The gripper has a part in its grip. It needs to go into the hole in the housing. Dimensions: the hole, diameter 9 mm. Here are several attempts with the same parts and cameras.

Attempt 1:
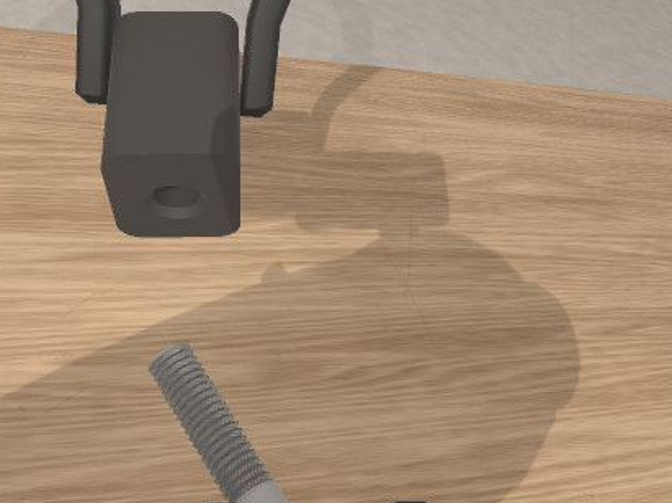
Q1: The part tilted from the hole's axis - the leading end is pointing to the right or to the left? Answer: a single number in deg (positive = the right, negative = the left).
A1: -31
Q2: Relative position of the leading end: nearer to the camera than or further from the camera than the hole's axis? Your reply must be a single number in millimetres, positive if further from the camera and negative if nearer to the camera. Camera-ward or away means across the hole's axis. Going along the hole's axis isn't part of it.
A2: -1.9
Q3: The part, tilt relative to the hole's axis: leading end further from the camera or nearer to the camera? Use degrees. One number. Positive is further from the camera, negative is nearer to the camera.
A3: 7
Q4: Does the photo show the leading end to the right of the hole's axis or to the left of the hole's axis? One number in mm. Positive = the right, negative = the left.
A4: -0.3
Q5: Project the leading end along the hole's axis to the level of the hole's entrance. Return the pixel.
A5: (174, 197)
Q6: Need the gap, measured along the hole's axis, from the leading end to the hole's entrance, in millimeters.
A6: 30.7 mm

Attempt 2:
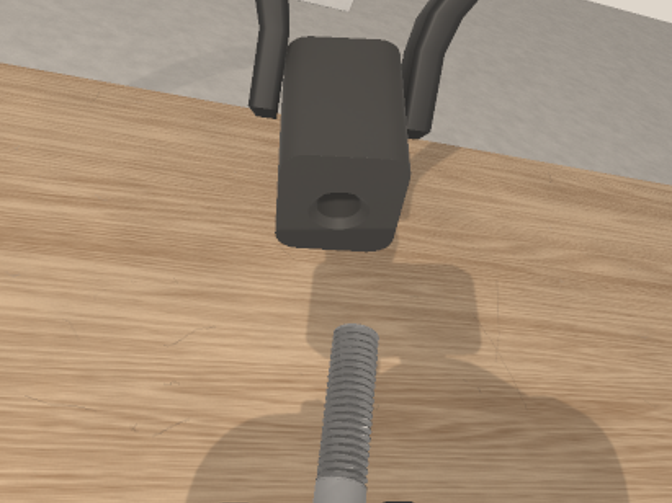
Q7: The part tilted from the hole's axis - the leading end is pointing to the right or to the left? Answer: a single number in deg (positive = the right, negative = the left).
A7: 6
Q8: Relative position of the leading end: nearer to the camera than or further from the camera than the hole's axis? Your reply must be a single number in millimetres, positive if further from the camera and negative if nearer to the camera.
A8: -3.6
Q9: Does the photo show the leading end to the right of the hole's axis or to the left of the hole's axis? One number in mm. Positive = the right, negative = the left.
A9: 2.7
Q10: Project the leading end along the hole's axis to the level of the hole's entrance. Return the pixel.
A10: (352, 200)
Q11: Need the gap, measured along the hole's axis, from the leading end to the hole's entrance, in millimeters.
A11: 29.3 mm

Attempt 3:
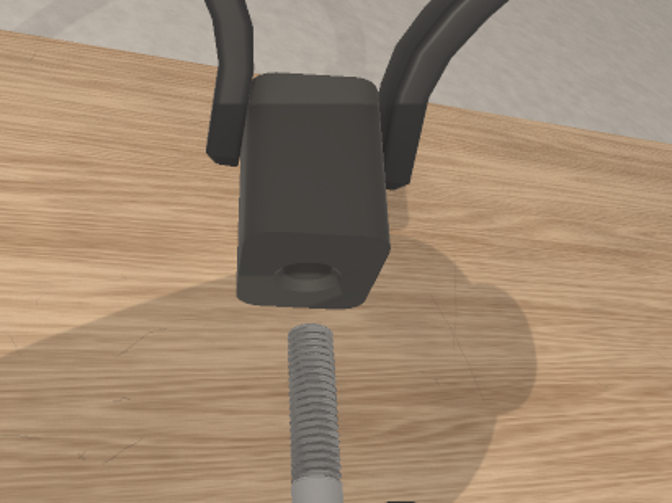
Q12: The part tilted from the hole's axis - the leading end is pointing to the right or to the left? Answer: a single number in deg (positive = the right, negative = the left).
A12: -1
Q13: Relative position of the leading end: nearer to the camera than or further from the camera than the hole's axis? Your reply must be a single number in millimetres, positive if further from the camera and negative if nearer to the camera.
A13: 1.4
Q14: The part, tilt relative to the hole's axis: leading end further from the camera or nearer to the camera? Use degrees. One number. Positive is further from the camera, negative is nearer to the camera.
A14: 9
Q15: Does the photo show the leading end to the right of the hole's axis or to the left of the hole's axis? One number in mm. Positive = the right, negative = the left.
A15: 0.3
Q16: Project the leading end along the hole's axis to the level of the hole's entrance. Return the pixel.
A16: (309, 281)
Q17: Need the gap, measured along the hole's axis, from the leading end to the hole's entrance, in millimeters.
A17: 10.1 mm

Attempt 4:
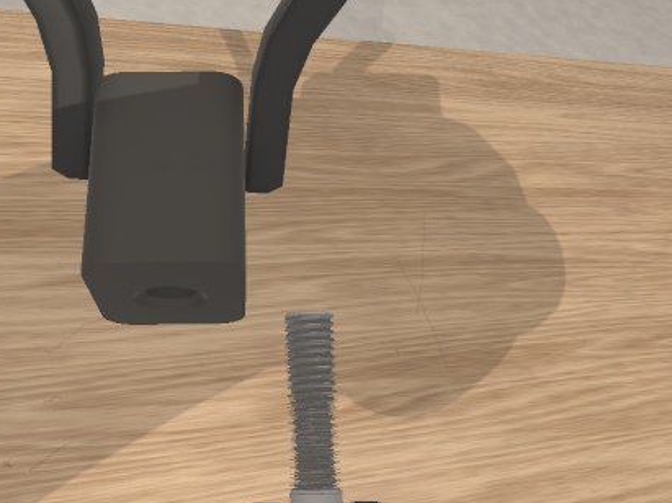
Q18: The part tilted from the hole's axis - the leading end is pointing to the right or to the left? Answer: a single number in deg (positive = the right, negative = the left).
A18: 0
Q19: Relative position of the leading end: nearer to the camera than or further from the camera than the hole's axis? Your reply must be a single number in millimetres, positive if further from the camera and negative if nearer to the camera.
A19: -2.0
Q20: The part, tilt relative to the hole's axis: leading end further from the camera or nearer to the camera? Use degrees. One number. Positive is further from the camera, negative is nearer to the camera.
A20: -8
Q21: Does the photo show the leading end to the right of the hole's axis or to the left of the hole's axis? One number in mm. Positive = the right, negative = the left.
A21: 22.1
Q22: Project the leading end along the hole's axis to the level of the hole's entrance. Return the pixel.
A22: (307, 293)
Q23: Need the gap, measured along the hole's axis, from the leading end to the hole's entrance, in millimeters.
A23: 3.4 mm

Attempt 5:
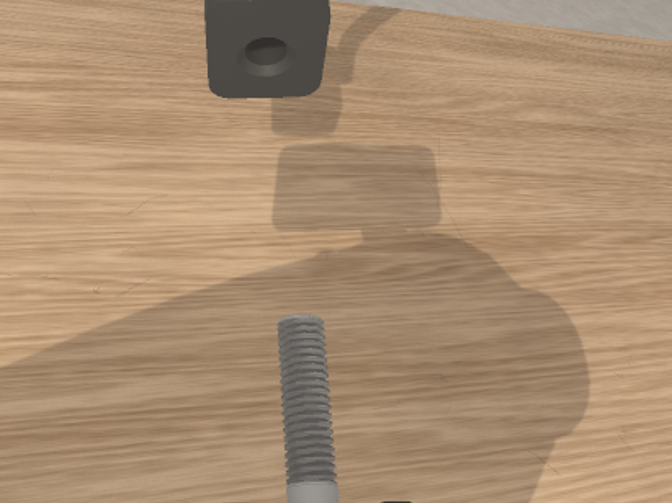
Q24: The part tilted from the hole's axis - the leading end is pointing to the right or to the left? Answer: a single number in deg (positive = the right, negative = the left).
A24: 0
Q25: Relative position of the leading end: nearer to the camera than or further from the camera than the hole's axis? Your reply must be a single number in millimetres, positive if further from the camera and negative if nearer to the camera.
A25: -2.3
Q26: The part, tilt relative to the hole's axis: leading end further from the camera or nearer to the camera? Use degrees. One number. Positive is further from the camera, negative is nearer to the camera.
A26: 0
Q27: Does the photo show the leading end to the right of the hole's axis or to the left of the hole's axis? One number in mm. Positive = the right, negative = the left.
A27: 3.0
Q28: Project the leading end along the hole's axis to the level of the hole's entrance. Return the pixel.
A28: (280, 48)
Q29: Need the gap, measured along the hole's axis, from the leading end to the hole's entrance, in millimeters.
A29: 59.1 mm

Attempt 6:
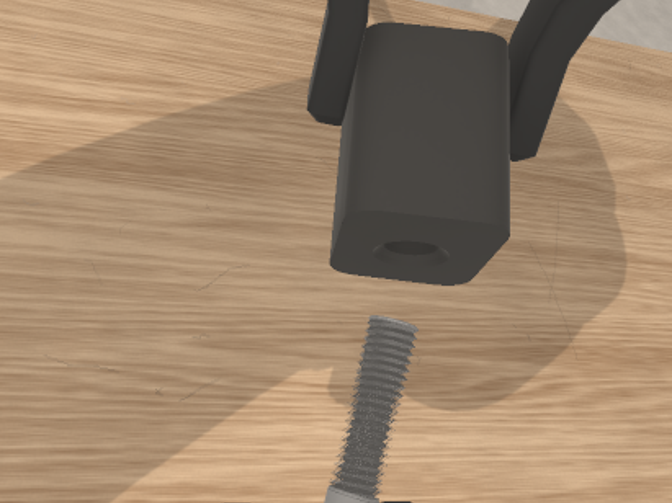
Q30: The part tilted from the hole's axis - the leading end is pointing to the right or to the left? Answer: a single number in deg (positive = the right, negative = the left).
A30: 10
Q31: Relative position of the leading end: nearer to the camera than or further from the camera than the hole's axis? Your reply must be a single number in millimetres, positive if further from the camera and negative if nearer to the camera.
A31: -1.9
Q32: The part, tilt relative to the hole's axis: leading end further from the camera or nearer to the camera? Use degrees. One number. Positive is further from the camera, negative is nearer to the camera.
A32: -7
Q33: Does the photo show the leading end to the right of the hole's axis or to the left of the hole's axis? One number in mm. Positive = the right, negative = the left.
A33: -2.1
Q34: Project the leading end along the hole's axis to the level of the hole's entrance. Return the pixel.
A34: (397, 250)
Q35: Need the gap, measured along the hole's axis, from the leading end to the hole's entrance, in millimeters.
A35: 11.9 mm

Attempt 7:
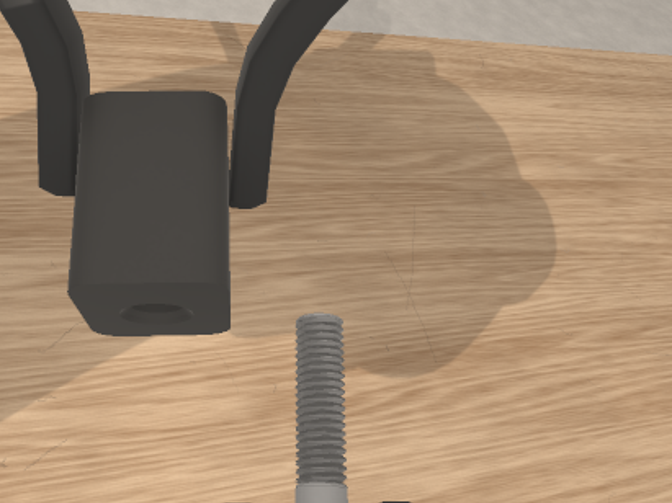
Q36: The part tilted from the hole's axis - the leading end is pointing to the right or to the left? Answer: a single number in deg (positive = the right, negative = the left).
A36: 3
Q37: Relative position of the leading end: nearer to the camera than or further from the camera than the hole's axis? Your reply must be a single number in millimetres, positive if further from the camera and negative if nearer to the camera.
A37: 0.2
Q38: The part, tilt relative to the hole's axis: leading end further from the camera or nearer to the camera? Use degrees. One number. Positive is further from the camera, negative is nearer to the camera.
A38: 3
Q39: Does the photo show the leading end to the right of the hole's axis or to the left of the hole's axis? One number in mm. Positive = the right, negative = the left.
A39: 26.8
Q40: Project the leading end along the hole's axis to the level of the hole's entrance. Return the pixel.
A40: (318, 312)
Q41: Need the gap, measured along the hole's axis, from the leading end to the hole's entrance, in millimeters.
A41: 1.4 mm

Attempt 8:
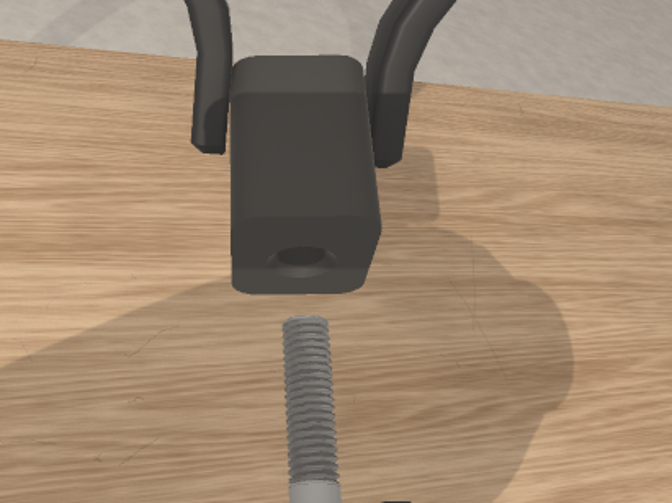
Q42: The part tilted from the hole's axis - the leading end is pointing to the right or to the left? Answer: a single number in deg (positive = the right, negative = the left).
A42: 0
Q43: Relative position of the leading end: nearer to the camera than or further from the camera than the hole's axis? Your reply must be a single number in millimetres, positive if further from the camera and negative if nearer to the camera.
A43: 0.0
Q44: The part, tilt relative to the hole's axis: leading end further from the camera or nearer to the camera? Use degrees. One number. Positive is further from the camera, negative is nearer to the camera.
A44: 0
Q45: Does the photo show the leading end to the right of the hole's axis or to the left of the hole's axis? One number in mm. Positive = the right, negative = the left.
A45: 0.0
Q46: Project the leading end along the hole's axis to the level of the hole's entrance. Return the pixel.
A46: (301, 262)
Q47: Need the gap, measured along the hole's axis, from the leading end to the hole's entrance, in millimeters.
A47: 11.2 mm
